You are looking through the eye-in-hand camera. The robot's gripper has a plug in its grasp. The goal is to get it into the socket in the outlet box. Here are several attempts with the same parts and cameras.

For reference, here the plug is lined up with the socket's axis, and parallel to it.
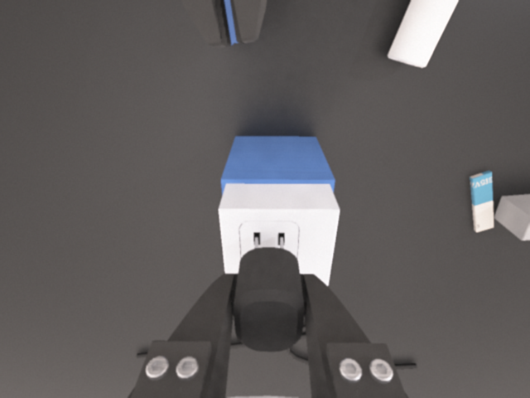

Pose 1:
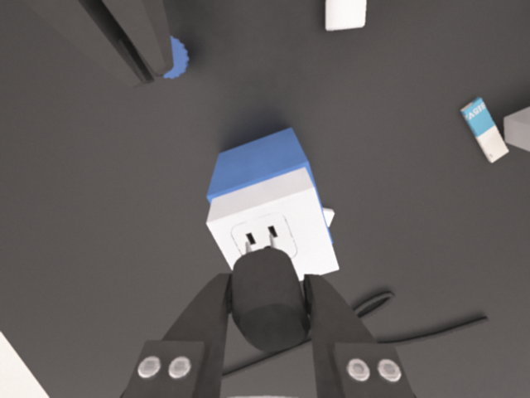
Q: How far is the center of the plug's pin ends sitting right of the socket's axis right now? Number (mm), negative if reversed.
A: -1.0
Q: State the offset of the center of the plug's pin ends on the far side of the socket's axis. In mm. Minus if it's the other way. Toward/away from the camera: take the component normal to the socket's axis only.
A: -3.2
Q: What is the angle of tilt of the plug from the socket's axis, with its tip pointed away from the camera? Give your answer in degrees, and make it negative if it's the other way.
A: -4.0
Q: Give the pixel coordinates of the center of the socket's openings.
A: (264, 242)
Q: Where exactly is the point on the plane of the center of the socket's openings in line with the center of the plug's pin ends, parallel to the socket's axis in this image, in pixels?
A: (262, 237)
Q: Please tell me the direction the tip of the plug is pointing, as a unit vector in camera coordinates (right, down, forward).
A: [-0.09, -0.53, 0.84]
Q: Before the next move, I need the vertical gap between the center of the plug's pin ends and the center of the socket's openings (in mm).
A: 9.3 mm

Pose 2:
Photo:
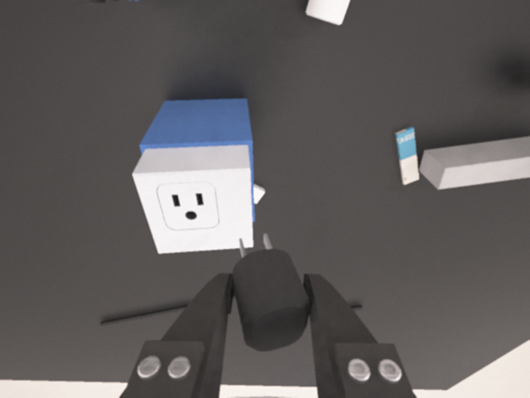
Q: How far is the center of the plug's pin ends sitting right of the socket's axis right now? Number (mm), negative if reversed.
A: 34.7
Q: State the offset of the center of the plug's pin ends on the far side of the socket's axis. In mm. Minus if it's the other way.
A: 4.3
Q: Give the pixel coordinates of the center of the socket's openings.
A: (189, 207)
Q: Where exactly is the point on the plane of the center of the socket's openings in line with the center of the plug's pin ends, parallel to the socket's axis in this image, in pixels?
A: (250, 215)
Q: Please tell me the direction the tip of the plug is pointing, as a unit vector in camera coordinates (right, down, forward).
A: [-0.26, -0.59, 0.77]
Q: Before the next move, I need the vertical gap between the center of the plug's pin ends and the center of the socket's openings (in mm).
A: 24.6 mm

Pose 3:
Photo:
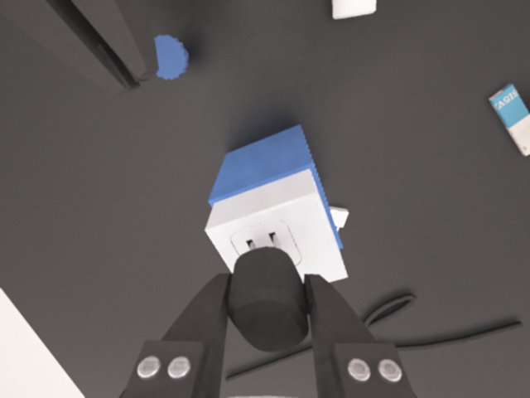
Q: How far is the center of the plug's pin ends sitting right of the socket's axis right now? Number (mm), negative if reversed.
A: 1.4
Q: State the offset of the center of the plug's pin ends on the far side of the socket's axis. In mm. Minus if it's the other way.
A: -0.9
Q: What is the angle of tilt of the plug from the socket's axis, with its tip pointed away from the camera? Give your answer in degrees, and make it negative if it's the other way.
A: 0.0
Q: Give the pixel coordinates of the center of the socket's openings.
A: (266, 249)
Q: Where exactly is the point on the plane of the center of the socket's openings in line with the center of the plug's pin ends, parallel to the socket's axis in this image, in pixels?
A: (269, 248)
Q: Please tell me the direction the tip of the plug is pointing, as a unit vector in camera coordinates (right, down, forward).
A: [0.02, -0.50, 0.87]
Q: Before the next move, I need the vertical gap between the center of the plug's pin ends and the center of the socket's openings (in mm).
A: 1.4 mm

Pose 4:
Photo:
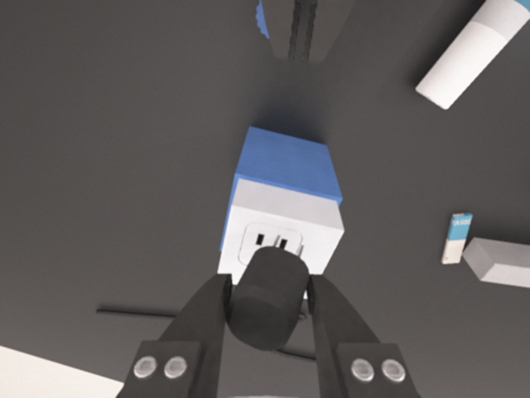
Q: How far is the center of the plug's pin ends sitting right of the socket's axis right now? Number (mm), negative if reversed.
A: 9.3
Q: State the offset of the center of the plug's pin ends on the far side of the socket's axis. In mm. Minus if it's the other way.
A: -5.4
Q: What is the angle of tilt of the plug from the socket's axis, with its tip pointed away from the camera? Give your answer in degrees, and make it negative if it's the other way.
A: 3.7
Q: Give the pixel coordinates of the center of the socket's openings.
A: (269, 248)
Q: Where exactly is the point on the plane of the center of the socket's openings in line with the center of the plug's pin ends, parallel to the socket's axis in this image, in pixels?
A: (286, 242)
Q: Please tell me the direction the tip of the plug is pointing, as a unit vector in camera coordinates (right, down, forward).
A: [0.31, -0.48, 0.82]
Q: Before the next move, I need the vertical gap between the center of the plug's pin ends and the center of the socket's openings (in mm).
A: 6.6 mm

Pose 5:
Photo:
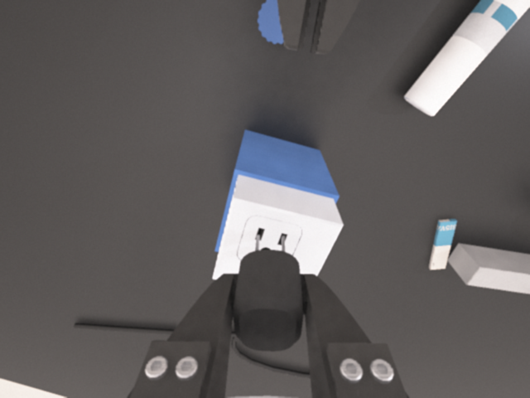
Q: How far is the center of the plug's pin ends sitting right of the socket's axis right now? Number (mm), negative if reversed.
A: 1.0
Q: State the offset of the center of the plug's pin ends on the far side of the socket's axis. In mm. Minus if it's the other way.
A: -4.4
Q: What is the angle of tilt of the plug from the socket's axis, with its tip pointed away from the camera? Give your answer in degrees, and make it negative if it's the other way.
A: -5.6
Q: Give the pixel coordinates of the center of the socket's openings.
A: (268, 244)
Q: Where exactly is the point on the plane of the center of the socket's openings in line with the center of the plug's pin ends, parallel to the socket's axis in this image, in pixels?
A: (270, 237)
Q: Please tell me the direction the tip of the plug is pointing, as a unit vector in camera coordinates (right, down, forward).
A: [0.04, -0.59, 0.81]
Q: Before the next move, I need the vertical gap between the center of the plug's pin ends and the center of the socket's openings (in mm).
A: 7.5 mm

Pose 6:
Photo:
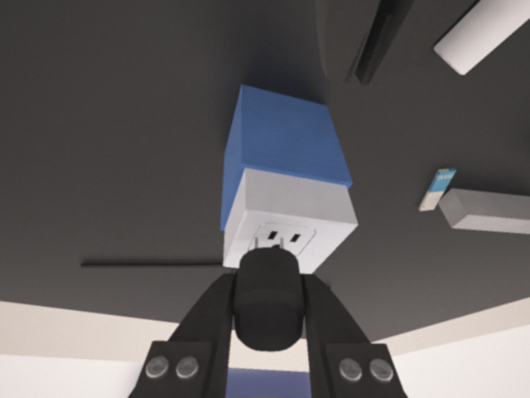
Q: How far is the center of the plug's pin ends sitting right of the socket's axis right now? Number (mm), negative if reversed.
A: -6.5
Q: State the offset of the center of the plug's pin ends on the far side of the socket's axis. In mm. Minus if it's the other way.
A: -2.5
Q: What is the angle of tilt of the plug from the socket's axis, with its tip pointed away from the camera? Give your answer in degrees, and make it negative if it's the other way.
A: 20.7
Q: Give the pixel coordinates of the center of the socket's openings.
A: (280, 241)
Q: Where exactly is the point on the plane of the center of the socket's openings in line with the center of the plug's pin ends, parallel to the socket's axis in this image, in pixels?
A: (268, 240)
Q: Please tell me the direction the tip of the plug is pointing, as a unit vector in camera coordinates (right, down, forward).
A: [0.02, -0.51, 0.86]
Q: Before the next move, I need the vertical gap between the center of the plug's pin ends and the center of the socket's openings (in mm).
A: 5.6 mm

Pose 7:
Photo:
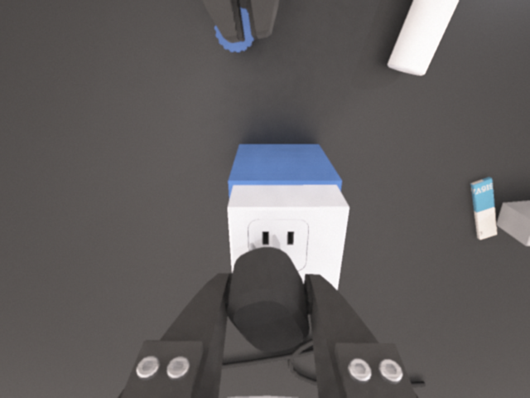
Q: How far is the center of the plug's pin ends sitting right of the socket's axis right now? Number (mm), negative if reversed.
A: -4.6
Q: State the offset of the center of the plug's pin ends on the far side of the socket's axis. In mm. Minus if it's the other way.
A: 1.2
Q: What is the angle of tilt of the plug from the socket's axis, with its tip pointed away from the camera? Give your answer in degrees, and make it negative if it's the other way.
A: -4.1
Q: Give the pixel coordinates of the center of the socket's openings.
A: (277, 246)
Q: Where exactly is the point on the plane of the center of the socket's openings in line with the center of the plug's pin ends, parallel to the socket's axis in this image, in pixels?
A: (269, 248)
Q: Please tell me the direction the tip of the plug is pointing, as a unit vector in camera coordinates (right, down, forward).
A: [0.02, -0.51, 0.86]
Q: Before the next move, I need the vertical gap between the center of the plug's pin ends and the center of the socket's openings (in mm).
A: 0.6 mm
